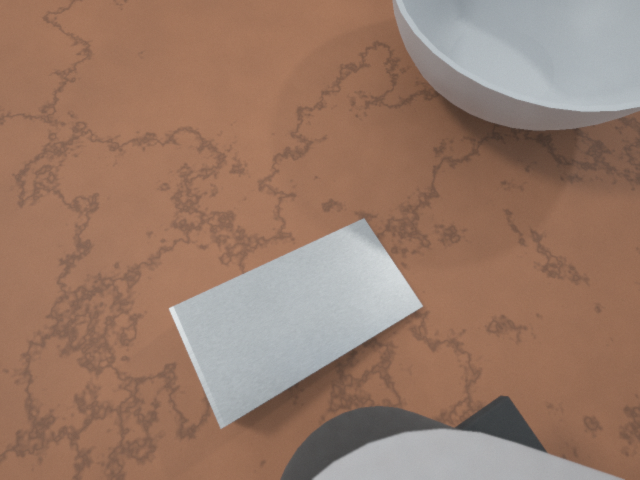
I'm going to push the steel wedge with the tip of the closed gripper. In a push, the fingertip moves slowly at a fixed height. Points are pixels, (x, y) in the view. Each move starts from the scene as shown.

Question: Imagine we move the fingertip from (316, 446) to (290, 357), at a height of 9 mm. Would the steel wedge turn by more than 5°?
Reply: No

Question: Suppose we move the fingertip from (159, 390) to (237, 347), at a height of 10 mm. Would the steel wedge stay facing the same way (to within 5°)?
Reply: Yes

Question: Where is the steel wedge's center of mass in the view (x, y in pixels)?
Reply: (279, 322)

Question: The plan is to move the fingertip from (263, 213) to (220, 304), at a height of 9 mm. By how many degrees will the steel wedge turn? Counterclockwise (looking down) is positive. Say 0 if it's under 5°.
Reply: 11

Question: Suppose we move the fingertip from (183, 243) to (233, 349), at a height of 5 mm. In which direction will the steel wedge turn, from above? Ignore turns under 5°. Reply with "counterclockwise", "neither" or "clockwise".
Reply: counterclockwise

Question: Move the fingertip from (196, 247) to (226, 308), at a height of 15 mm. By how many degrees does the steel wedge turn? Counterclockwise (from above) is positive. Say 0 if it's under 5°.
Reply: 9

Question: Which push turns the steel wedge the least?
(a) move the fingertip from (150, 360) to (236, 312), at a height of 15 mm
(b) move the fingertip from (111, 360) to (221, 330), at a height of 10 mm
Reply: (b)

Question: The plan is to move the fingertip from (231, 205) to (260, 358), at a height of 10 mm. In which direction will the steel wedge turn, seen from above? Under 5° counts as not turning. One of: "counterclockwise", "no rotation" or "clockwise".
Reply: counterclockwise
